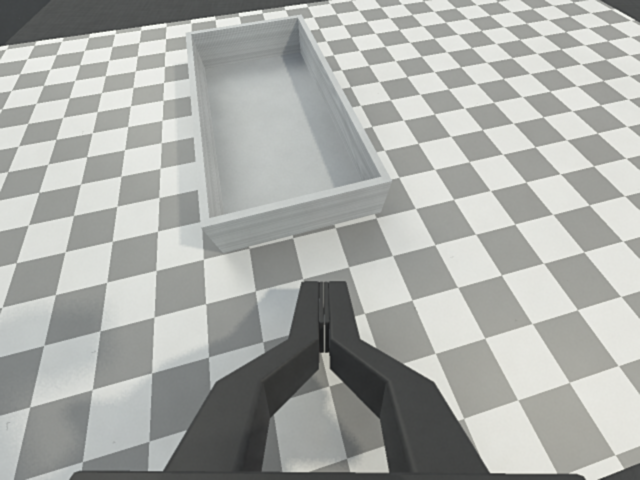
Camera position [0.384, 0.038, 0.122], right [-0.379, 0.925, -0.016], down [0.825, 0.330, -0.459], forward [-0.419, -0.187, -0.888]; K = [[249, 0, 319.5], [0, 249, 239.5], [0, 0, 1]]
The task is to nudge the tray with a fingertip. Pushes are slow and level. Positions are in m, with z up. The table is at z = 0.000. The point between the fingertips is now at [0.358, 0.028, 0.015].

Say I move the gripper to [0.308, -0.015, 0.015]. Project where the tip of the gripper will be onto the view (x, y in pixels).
[286, 182]

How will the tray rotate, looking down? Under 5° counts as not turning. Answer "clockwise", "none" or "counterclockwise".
none

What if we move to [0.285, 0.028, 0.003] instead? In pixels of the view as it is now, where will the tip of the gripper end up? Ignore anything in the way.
[369, 189]

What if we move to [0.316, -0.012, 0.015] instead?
[285, 195]
